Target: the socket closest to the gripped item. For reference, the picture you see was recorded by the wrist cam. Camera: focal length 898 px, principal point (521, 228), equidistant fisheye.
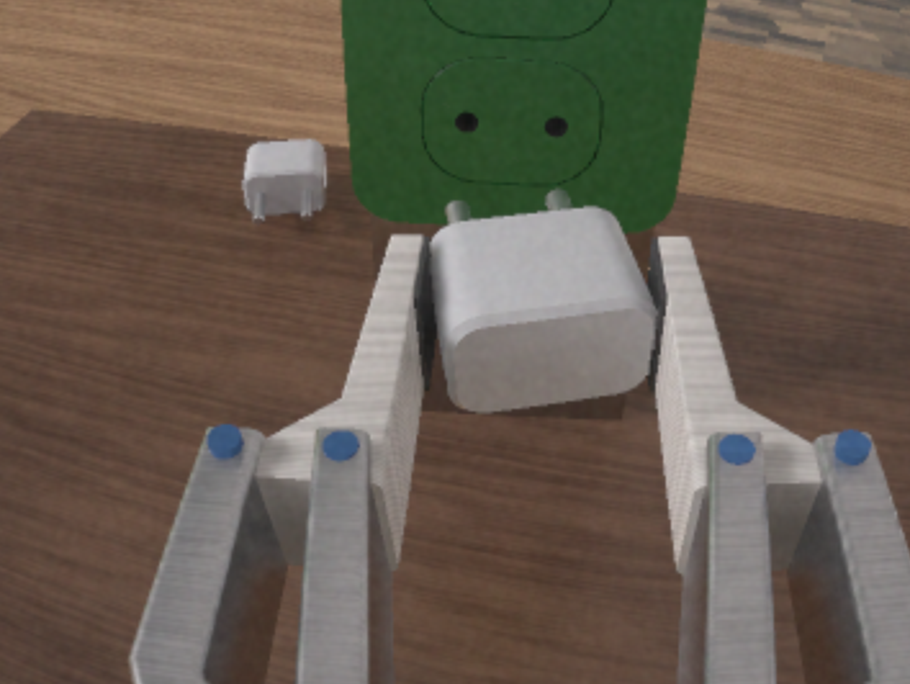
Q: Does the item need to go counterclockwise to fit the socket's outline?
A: No

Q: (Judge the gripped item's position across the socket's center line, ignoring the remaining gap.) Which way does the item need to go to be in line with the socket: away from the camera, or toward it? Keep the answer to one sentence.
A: It needs to go toward the camera.

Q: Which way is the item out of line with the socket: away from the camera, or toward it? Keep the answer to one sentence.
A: It is out of line away from the camera.

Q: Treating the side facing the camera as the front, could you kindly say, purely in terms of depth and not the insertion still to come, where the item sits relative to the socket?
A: Behind it

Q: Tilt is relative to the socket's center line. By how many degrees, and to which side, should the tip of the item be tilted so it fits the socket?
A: 11.7° to the right
